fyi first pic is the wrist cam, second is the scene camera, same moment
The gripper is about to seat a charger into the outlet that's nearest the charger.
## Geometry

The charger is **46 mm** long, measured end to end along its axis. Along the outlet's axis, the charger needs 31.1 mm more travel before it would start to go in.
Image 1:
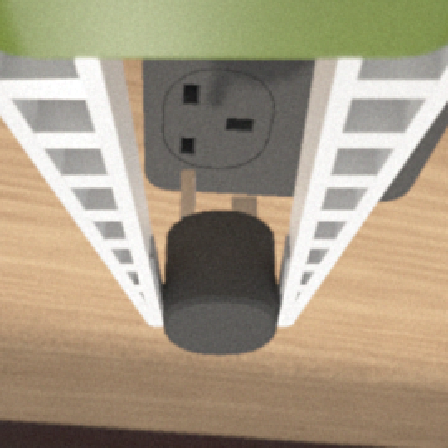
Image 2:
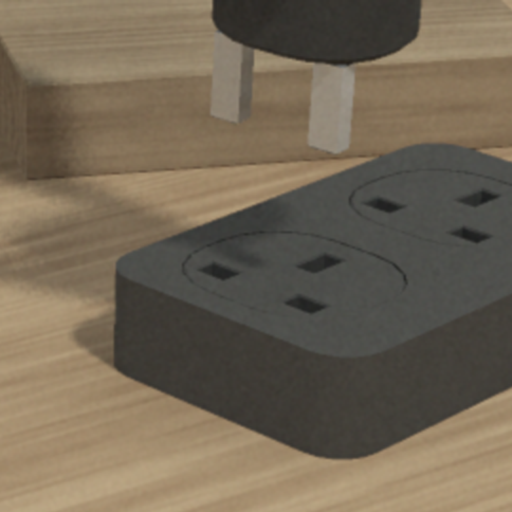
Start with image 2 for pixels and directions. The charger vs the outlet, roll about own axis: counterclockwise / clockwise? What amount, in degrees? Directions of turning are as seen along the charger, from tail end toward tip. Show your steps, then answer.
Across its tip, its midline runs from (246, 100) to (372, 138)
Matched to the outlet, that would run from (251, 98) to (367, 140)
So it's rolled about 6° counterclockwise
So: counterclockwise, 6°
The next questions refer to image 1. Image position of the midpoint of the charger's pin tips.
(220, 199)
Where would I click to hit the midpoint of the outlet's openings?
(217, 123)
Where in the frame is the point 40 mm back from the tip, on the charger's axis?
(220, 311)
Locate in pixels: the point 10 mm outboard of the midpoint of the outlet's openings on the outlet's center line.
(218, 146)
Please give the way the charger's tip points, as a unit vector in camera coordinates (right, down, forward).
[0.00, -0.93, 0.38]
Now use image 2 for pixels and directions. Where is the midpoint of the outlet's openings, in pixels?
(293, 273)
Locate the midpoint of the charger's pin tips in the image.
(308, 119)
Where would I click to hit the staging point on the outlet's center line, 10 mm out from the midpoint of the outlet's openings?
(296, 224)
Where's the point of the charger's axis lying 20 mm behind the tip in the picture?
(315, 15)
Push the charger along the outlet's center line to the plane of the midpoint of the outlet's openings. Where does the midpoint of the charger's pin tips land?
(299, 274)
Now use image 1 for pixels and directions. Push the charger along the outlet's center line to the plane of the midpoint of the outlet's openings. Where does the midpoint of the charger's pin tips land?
(218, 126)
